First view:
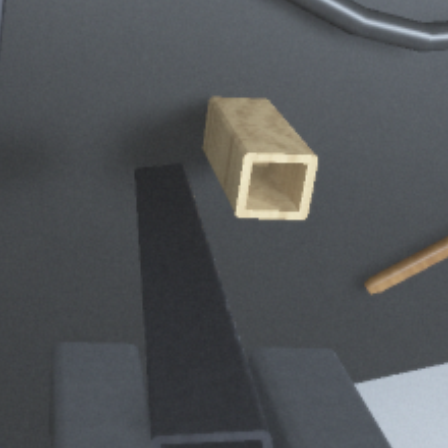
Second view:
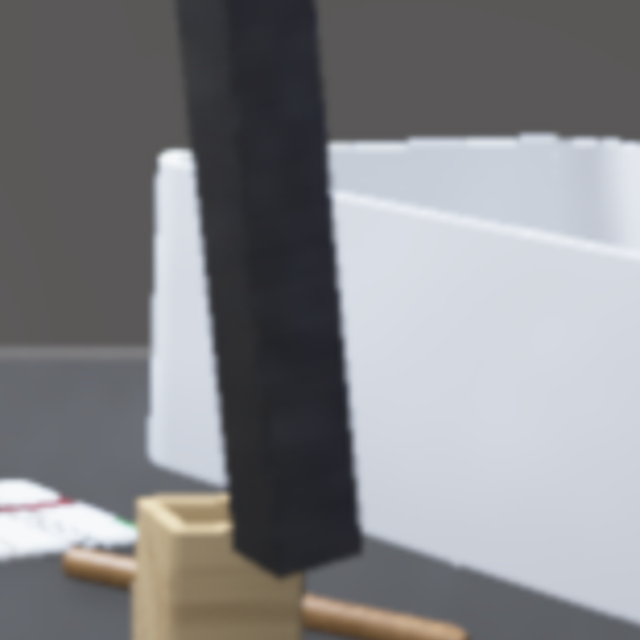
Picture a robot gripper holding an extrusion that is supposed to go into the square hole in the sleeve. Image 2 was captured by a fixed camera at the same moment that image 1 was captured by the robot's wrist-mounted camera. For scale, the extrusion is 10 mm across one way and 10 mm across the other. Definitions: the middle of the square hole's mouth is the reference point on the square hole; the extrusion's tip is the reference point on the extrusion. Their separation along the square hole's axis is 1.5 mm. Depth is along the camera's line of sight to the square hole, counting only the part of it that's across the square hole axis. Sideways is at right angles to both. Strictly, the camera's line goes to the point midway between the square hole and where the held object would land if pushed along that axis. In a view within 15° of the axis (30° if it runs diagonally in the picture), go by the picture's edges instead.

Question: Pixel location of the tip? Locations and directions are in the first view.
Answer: (162, 189)
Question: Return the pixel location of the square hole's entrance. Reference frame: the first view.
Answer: (276, 187)
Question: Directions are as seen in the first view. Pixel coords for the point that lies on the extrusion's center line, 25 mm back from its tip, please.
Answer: (171, 241)
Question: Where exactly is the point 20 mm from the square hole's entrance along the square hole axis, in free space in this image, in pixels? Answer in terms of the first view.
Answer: (314, 245)
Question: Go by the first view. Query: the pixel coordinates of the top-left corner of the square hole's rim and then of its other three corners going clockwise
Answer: (252, 161), (308, 163), (299, 212), (245, 209)
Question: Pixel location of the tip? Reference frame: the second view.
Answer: (298, 551)
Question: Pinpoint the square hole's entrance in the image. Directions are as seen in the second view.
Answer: (221, 512)
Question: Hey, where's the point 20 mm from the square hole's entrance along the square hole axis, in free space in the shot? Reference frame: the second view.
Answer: (229, 325)
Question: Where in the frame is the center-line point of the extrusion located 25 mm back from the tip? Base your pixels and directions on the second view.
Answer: (274, 311)
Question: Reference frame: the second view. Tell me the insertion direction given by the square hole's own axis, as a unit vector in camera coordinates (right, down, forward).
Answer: [-0.05, 0.98, 0.19]
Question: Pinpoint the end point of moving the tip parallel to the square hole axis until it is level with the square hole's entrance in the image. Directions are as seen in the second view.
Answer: (297, 565)
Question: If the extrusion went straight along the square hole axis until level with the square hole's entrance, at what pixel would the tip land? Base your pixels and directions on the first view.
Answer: (161, 186)
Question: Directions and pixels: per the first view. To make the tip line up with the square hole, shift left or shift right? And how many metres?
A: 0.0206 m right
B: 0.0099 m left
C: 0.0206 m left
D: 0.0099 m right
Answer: A
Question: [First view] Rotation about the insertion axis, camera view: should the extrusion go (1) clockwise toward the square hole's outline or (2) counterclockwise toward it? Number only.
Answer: 1
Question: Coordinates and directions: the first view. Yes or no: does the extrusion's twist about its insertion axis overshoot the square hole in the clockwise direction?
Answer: No
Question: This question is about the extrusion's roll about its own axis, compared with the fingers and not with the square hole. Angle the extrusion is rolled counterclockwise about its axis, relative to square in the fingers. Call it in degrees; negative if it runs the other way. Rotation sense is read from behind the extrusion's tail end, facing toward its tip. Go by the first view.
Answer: +11
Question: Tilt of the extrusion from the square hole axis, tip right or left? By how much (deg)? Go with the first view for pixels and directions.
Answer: 1° right
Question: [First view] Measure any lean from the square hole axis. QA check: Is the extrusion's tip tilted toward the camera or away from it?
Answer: The tip is tilted 12° away from the camera.
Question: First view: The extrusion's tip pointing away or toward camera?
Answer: away
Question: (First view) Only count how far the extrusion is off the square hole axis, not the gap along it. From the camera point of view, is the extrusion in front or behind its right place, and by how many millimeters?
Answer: In front, 10.8 mm
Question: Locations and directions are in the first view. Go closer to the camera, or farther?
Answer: Farther.
